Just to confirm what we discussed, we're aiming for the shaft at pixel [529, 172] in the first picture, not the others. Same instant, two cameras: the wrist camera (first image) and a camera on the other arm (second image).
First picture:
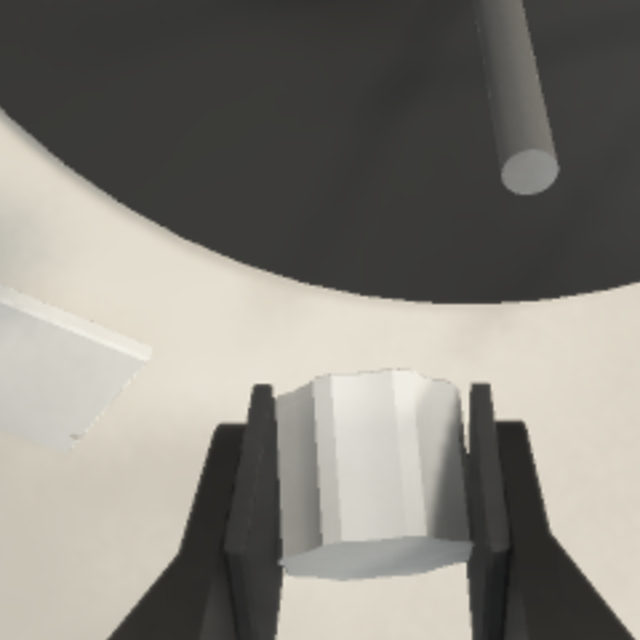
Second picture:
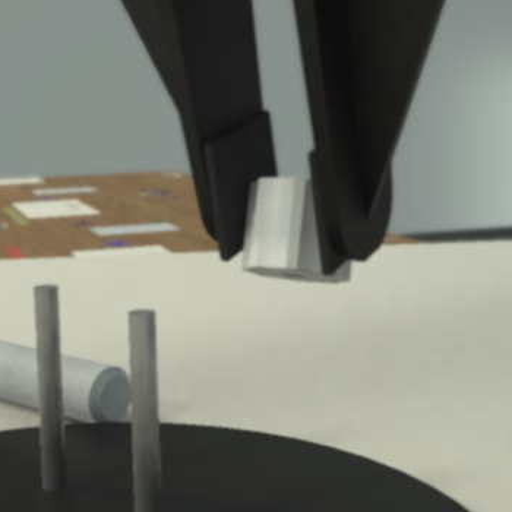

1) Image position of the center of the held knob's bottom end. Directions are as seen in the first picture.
[366, 404]

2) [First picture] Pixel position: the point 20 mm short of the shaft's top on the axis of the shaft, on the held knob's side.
[562, 340]

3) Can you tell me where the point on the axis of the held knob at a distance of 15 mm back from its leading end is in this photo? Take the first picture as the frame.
[376, 539]

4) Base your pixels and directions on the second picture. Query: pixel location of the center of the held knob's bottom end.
[295, 275]

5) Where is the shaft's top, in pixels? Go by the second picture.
[141, 312]

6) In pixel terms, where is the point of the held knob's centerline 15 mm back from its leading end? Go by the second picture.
[303, 199]

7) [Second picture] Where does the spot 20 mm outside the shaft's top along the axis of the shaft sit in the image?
[138, 202]

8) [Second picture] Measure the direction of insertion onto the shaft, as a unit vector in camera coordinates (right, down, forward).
[0.03, 0.99, 0.12]

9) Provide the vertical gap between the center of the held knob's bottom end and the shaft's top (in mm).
3.2 mm

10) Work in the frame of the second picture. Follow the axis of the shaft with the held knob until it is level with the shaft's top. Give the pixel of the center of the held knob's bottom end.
[295, 292]

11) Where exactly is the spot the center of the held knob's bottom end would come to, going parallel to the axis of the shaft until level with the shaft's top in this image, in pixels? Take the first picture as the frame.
[365, 381]

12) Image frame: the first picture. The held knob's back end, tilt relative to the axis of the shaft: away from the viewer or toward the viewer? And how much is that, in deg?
away, 18 degrees

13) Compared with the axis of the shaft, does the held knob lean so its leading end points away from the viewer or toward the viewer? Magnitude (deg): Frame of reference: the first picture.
toward, 18 degrees

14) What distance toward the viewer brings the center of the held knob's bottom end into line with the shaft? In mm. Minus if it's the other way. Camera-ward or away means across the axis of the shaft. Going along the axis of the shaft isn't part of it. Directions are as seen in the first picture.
27.0

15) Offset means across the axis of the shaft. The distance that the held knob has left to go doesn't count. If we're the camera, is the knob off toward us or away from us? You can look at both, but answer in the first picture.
away from us

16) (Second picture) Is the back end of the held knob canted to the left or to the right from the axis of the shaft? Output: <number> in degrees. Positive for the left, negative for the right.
-8
